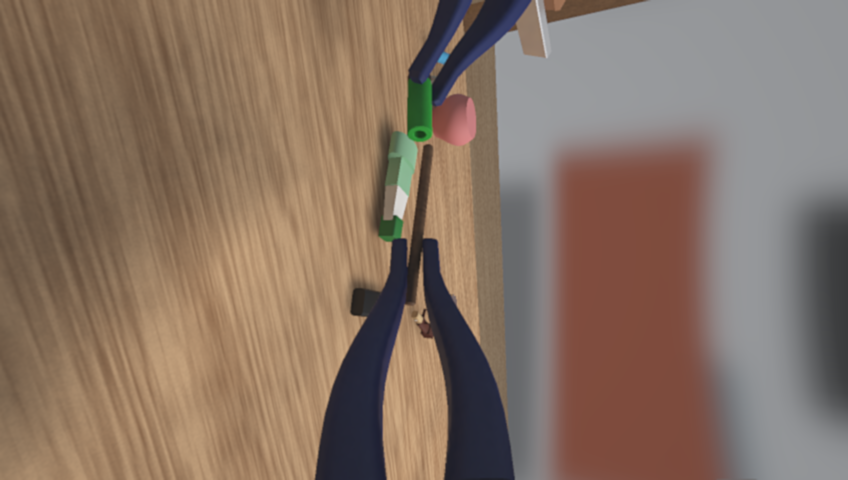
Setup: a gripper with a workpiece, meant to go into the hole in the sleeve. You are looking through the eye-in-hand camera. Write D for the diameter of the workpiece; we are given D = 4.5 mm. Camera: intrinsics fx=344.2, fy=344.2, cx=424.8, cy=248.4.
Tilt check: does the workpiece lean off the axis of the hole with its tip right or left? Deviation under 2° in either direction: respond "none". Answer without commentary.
right
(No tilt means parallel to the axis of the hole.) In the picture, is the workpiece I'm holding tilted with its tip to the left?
No
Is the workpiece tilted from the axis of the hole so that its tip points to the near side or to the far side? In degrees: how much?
0°
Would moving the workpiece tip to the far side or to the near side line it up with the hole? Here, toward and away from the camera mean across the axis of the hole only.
far side
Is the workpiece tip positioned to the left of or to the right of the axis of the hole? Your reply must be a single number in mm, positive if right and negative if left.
+3.7
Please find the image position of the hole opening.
[419, 134]
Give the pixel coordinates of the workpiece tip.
[428, 146]
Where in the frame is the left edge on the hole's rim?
[413, 134]
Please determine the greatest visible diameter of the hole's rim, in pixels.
12 px
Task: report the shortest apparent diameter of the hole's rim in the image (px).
8 px
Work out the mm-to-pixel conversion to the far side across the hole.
1.4
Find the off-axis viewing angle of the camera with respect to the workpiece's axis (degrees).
54°
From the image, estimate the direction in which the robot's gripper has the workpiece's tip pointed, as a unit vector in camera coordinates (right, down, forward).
[0.11, -0.94, 0.33]
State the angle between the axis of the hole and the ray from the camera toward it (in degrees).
53°
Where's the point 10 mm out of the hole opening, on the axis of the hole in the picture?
[419, 154]
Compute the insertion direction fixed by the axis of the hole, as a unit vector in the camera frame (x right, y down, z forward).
[-0.01, -0.95, 0.32]
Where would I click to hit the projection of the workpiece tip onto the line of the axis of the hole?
[419, 154]
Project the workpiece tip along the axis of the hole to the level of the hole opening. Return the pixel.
[428, 125]
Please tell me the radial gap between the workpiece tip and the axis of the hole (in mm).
7.3 mm
